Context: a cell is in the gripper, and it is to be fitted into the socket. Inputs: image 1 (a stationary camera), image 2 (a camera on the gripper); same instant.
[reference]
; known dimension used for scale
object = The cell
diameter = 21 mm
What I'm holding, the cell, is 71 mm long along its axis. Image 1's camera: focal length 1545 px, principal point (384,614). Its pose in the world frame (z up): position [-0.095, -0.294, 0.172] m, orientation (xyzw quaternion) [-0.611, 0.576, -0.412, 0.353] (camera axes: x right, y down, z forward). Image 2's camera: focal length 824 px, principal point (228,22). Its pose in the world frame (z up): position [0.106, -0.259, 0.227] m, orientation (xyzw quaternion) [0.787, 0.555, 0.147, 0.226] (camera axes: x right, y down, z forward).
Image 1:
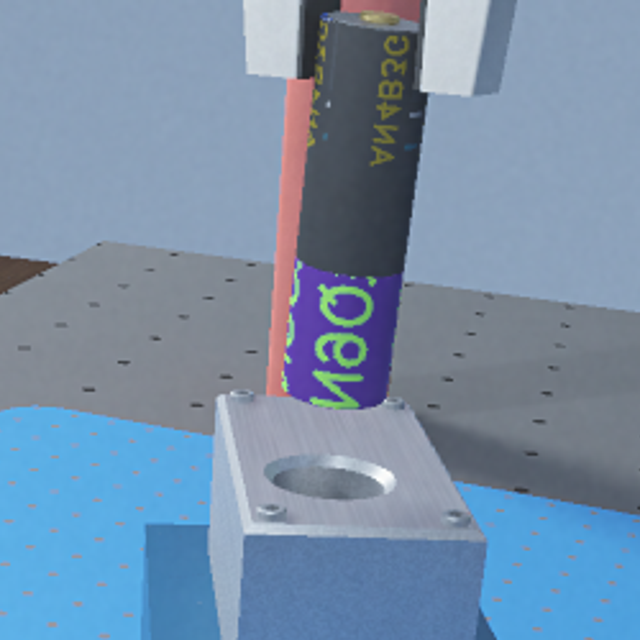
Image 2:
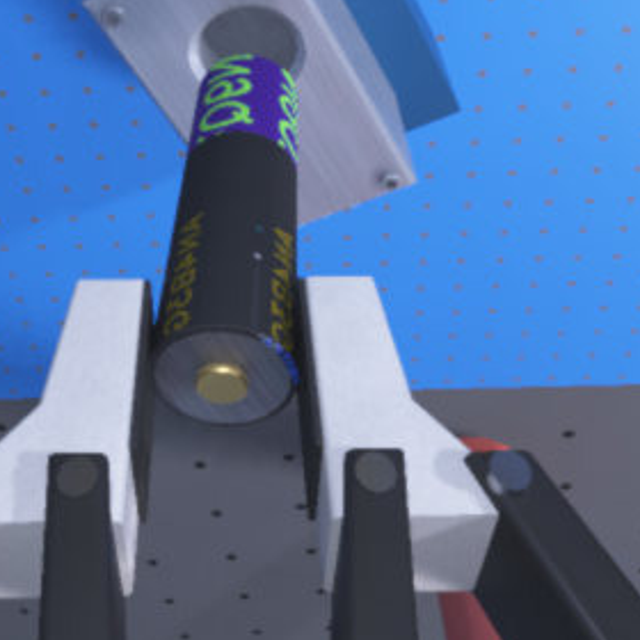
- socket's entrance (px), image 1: (329,476)
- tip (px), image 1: (334,391)
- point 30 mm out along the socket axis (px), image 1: (342,332)
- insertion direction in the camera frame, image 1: [-0.10, 0.91, 0.41]
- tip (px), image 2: (247,96)
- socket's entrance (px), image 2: (247,54)
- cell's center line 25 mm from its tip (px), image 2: (240,171)
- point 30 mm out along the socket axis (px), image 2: (246,136)
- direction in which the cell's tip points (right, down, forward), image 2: [0.07, -0.48, 0.87]
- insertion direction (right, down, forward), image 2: [0.02, -0.52, 0.85]
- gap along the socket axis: 18.2 mm
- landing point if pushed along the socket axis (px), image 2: (247,49)
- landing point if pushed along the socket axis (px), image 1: (326,478)
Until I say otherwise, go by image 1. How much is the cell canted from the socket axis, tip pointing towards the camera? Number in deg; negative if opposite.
-3
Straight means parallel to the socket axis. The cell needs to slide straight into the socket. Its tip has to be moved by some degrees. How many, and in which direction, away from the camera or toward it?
3 degrees, toward the camera.
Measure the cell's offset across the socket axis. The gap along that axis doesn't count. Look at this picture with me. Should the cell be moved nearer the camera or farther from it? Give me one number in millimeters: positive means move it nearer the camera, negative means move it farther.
-1.2 mm
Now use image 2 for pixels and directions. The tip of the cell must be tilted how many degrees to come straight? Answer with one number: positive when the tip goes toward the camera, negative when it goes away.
+2°
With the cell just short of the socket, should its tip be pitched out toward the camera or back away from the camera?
Out toward the camera
